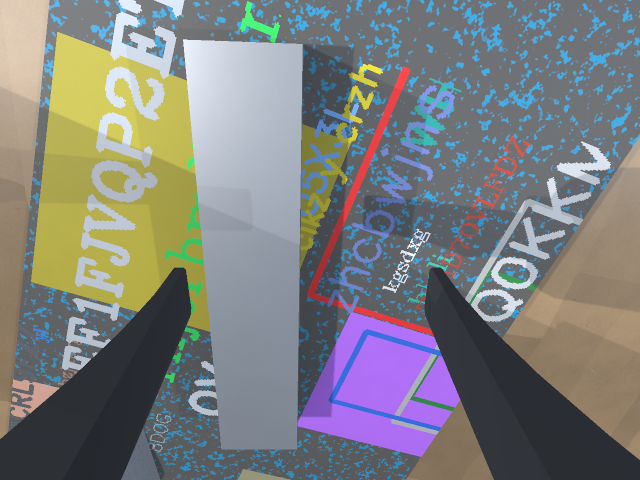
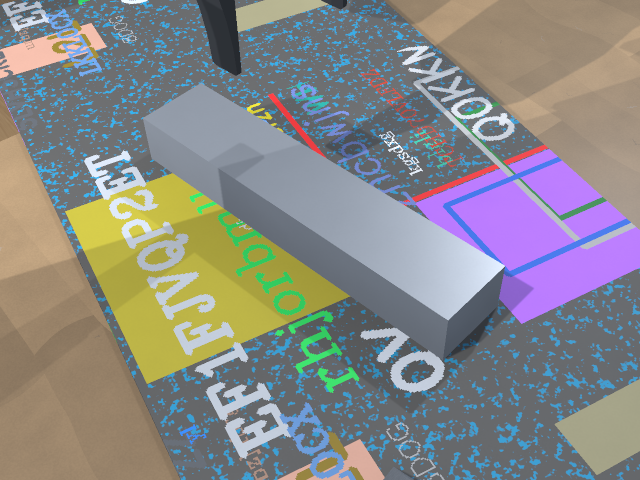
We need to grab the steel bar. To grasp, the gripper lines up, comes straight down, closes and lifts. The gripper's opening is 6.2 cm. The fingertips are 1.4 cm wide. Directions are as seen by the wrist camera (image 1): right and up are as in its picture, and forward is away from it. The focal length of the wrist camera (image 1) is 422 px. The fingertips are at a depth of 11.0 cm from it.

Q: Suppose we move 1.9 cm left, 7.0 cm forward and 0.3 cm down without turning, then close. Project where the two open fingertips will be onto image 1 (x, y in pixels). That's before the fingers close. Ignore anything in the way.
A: (194, 276) and (340, 276)

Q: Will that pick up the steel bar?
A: Yes

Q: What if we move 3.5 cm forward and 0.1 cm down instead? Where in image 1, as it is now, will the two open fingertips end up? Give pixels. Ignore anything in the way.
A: (220, 280) and (401, 280)

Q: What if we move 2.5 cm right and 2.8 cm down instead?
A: (286, 396) and (523, 394)

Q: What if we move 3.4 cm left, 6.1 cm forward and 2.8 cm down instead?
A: (151, 341) and (306, 340)

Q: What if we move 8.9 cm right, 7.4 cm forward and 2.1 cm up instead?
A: (447, 220) and (588, 220)
